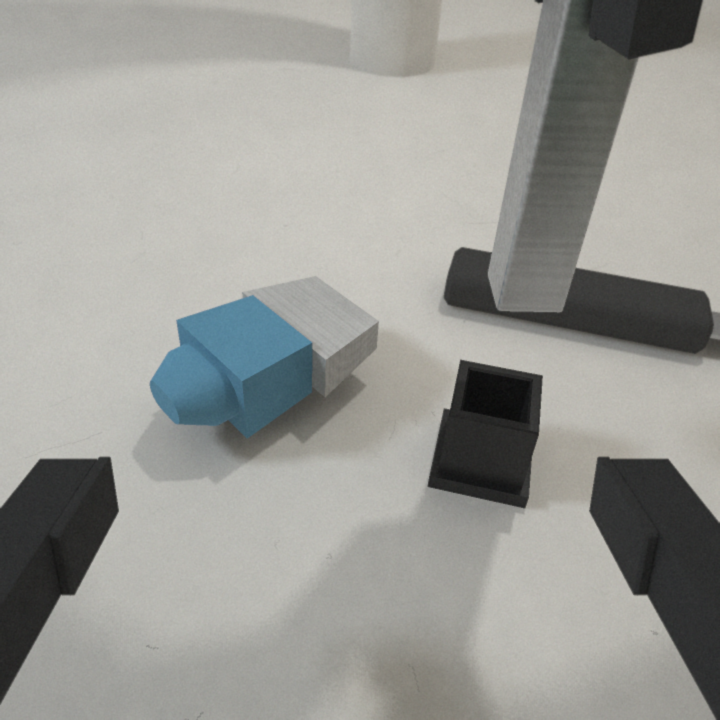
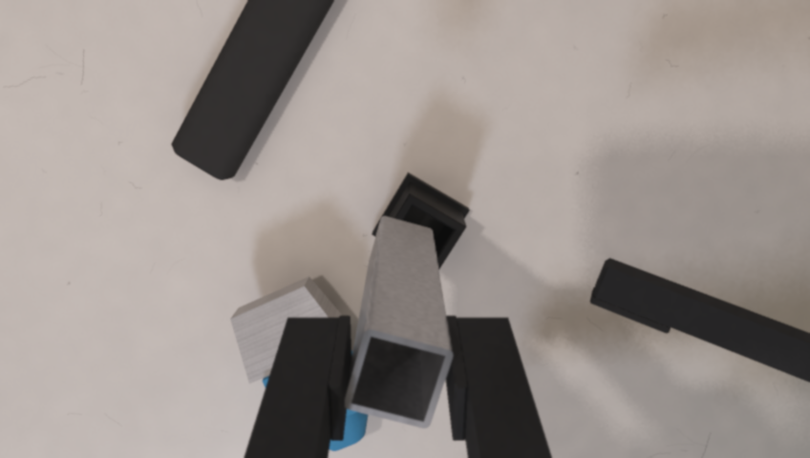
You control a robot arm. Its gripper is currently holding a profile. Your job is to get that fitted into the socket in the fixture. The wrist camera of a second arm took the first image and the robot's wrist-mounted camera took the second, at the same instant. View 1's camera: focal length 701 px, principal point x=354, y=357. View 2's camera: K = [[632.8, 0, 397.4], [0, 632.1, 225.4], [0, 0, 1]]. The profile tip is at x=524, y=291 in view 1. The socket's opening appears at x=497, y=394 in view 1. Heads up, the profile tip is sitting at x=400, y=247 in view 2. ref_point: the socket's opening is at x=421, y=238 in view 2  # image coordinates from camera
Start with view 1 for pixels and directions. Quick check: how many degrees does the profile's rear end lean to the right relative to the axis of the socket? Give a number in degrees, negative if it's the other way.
0
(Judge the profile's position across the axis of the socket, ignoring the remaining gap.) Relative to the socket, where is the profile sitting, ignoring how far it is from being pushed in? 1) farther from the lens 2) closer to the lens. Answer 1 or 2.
1
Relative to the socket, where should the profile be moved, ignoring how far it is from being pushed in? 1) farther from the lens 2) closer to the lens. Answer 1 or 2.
2
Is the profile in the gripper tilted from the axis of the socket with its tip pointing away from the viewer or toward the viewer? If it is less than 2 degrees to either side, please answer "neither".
neither
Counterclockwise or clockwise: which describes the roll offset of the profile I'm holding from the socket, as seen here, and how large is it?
Counterclockwise, 15°.
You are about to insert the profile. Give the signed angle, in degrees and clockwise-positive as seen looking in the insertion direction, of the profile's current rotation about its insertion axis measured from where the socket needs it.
-15°
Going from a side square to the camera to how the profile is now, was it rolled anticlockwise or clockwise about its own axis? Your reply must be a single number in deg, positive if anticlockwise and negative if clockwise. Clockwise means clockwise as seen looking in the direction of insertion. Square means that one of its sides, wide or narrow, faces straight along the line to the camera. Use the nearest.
19
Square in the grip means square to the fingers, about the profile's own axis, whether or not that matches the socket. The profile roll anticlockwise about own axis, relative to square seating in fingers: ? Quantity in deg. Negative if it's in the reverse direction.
-16
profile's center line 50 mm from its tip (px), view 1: x=578, y=72
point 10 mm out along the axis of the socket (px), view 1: x=505, y=364
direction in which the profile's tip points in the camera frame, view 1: [-0.04, 0.74, 0.67]
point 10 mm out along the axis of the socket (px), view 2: x=421, y=246
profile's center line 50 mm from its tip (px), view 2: x=399, y=316
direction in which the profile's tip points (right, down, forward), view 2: [0.01, -0.25, 0.97]
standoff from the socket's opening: 26 mm
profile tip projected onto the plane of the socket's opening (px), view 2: x=402, y=224
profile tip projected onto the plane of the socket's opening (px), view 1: x=503, y=374
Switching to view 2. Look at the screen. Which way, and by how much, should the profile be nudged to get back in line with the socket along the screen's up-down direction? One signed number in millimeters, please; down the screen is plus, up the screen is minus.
+5 mm
